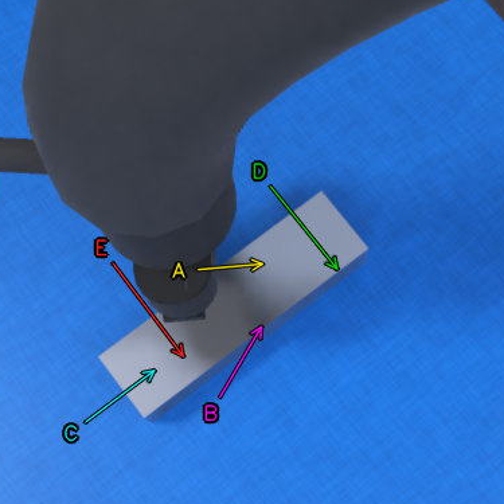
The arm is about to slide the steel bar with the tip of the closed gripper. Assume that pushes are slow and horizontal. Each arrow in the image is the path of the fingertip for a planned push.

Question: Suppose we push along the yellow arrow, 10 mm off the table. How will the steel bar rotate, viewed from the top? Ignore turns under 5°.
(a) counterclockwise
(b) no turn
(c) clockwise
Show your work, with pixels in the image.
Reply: The push goes from [197, 269] to [262, 263].
In the image, it goes mostly right.
The center of mass is at [236, 307].
The push's line passes above the center of mass.
Pushing right, above the center of mass, turns it clockwise.
Answer: c
